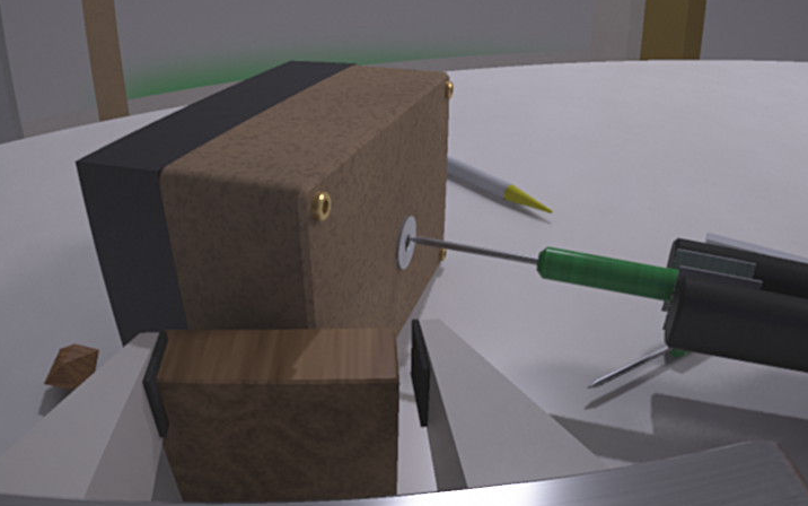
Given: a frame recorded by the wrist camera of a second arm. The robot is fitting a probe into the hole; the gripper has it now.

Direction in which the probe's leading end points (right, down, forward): [-0.93, -0.17, 0.33]
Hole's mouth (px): [407, 242]
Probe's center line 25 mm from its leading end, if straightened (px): [491, 253]
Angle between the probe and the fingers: 0°
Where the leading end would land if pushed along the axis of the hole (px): [407, 238]
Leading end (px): [408, 238]
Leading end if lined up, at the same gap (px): [408, 242]
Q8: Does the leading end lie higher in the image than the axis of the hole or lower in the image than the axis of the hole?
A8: Higher
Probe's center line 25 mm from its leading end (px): [491, 253]
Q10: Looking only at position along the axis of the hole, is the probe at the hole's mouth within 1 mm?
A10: Yes
